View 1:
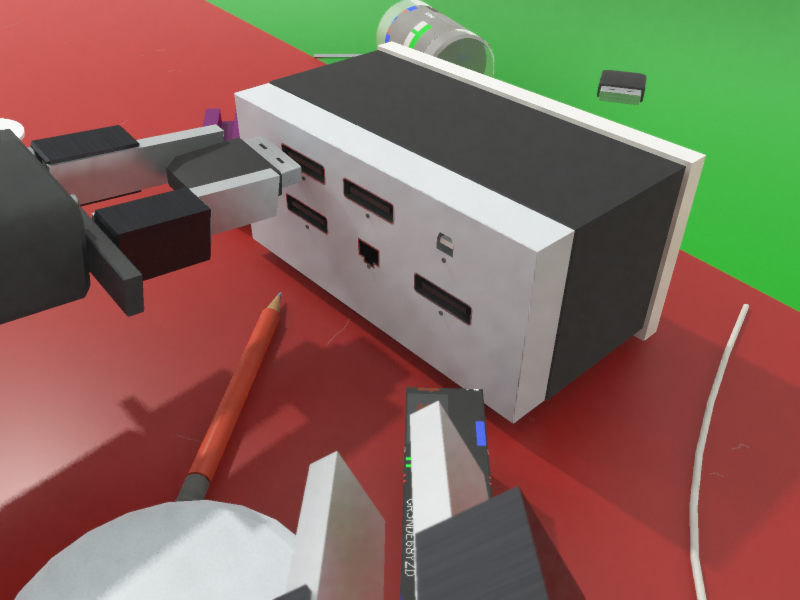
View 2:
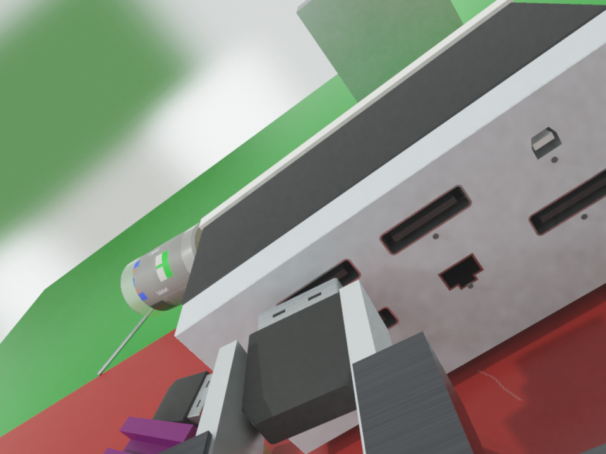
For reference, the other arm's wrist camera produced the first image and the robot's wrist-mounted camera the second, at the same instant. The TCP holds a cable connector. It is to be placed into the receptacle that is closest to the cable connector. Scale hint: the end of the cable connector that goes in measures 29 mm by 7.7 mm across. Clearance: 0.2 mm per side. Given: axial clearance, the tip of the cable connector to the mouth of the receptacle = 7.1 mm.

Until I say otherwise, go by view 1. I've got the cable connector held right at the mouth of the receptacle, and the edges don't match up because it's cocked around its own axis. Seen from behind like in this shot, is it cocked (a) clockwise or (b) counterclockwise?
a
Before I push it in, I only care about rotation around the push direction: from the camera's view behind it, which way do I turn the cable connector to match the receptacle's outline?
Counterclockwise
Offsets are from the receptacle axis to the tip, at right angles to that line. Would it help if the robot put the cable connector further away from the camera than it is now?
No
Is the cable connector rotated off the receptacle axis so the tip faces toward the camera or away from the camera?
Toward
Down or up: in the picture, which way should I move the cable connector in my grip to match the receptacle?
down
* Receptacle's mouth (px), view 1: [302, 163]
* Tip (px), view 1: [281, 158]
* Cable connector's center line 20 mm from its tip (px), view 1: [240, 172]
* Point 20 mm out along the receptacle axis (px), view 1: [263, 178]
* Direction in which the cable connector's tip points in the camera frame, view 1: [0.76, -0.38, 0.52]
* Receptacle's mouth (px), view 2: [317, 291]
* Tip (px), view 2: [302, 304]
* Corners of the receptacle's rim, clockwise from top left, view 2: [276, 306], [347, 259], [360, 275], [290, 321]
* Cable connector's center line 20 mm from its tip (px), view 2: [304, 345]
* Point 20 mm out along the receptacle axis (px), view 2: [323, 327]
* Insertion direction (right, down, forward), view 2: [-0.06, -0.43, 0.90]
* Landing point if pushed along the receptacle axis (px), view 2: [300, 292]
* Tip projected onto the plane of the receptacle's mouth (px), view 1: [295, 153]
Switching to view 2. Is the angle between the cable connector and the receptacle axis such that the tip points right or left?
Right
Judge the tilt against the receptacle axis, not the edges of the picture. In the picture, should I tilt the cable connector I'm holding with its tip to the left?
Yes
